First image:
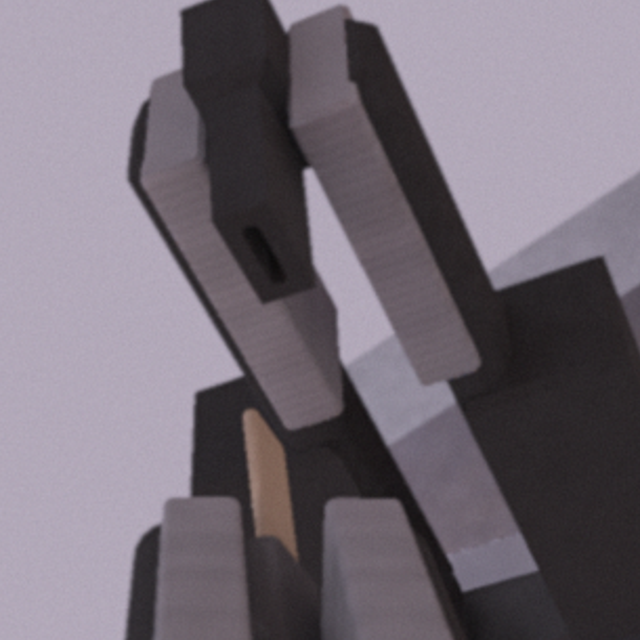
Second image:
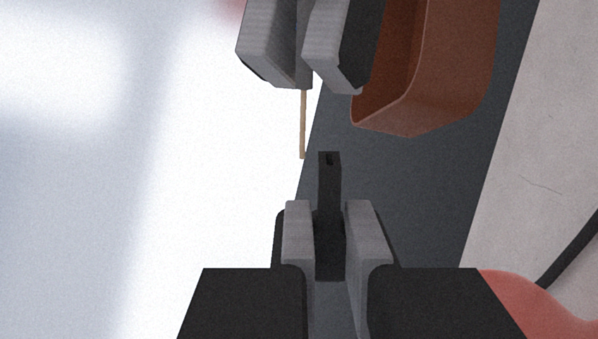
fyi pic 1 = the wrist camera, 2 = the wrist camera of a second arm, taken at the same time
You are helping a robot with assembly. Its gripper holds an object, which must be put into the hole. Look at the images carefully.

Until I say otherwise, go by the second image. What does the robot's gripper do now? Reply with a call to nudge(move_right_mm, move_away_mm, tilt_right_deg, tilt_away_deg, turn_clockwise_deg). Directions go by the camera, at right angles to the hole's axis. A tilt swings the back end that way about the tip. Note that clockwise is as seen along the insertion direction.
nudge(5.9, 13.6, -2, 2, 1)
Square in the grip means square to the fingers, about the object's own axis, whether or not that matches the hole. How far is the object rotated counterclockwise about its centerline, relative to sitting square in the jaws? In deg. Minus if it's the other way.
25.8
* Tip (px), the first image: (263, 431)
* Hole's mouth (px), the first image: (265, 255)
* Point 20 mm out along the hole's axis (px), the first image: (279, 439)
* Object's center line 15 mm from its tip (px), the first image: (280, 573)
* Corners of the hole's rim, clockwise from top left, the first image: (239, 229), (257, 223), (290, 280), (272, 286)
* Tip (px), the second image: (301, 152)
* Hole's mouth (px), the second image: (329, 159)
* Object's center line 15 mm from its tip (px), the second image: (303, 79)
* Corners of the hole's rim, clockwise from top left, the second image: (325, 153), (332, 153), (333, 165), (326, 165)
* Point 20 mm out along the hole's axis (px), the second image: (331, 72)
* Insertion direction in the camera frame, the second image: [0.00, 0.92, 0.39]
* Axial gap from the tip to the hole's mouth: 6.7 mm
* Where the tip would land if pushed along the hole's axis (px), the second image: (301, 183)
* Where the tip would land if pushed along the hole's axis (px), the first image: (259, 374)
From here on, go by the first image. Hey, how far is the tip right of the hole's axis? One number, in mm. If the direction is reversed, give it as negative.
-1.3
